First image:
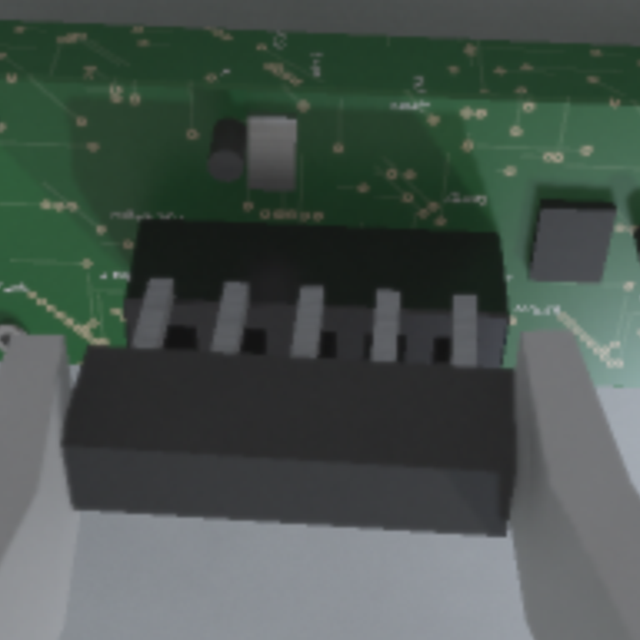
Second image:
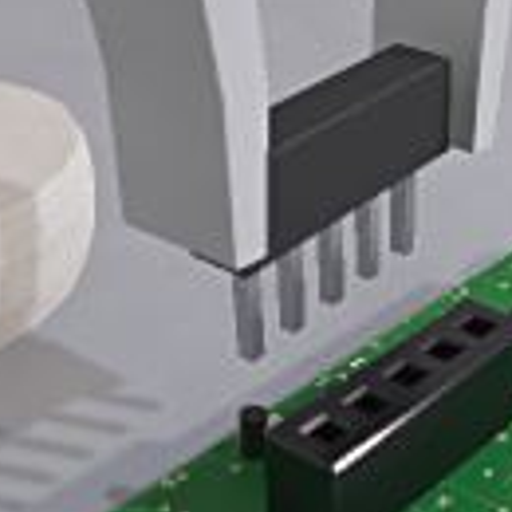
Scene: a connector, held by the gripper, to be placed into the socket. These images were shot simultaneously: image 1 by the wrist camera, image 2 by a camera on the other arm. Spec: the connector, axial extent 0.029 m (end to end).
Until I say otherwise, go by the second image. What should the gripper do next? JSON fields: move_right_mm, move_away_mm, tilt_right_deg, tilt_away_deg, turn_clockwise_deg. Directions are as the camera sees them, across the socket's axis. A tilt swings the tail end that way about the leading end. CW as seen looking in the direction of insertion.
{"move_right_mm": 10.2, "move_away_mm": -7.4, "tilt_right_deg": 2, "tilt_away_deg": 3, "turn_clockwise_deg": 1}
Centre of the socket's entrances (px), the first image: (315, 347)
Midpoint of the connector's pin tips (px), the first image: (312, 295)
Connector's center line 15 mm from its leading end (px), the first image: (299, 389)
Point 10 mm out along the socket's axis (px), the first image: (312, 405)
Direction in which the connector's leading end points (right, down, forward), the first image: [0.08, -0.71, 0.70]
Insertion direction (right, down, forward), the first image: [0.03, -0.71, 0.70]
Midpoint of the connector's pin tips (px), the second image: (332, 299)
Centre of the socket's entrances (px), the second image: (406, 373)
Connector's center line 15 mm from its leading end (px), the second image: (329, 201)
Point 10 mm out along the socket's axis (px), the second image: (410, 308)
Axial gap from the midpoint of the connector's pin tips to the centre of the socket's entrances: 6.6 mm
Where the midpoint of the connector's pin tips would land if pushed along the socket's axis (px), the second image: (331, 341)
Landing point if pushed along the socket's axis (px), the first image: (314, 258)

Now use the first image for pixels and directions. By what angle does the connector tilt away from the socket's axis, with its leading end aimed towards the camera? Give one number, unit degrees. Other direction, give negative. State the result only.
0
